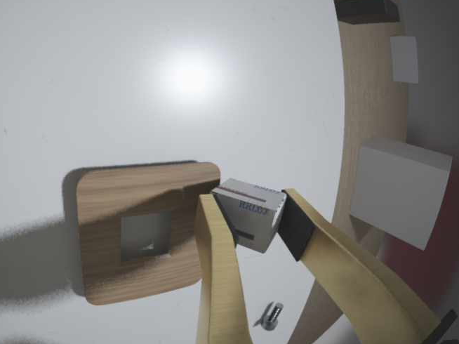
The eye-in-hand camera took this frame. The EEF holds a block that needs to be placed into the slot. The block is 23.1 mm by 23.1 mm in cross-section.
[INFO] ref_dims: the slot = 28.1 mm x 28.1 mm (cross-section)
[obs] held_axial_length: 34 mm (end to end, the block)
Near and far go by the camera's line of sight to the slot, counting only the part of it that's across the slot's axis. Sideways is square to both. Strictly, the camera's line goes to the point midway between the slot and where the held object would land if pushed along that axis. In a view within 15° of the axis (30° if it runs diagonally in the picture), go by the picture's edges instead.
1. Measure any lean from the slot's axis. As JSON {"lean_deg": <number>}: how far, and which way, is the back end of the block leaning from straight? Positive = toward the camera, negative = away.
{"lean_deg": -22}
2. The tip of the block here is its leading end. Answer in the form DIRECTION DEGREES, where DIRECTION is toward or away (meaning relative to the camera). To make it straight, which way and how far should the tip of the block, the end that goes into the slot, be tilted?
away 22
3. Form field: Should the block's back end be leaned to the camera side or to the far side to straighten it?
The back end should be leaned 22° to the camera side.
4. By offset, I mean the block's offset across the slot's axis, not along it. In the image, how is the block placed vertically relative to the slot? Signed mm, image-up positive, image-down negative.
+38.9 mm
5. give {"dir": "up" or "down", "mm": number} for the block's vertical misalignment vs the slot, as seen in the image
{"dir": "up", "mm": 38.9}
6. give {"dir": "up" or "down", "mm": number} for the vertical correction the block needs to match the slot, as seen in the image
{"dir": "down", "mm": 38.9}
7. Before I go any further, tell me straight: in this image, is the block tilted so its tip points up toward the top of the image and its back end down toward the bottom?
No
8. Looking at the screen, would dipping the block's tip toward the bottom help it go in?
No
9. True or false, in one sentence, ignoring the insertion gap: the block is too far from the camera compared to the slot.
True, it is too far from the camera.
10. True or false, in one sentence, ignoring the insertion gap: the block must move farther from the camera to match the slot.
False, it must not move farther from the camera.
